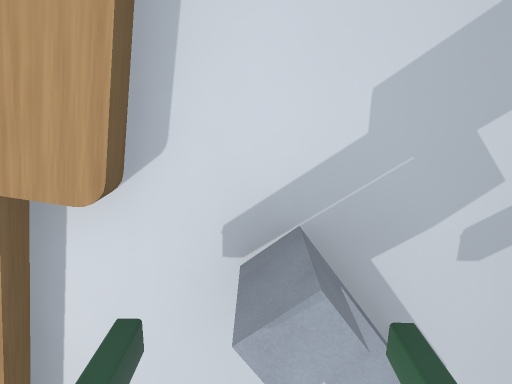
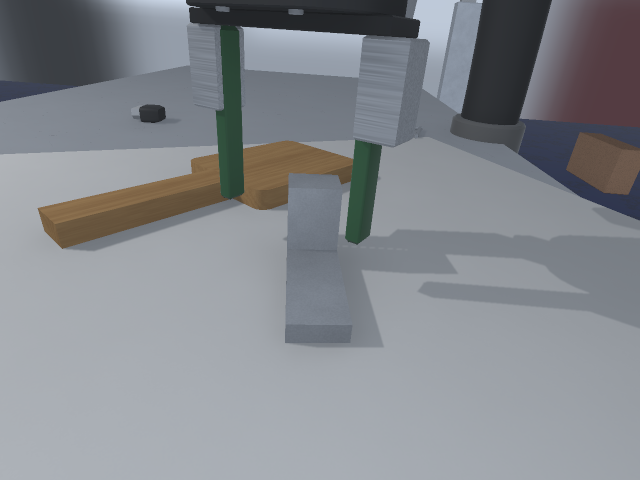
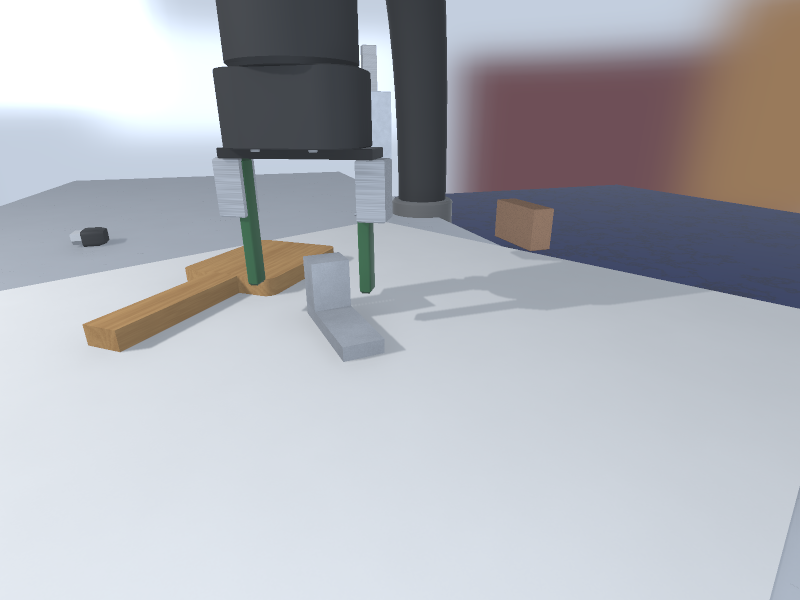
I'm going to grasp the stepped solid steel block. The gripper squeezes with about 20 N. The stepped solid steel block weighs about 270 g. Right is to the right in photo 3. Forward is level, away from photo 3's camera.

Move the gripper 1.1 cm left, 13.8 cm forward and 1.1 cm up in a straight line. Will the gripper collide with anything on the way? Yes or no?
No
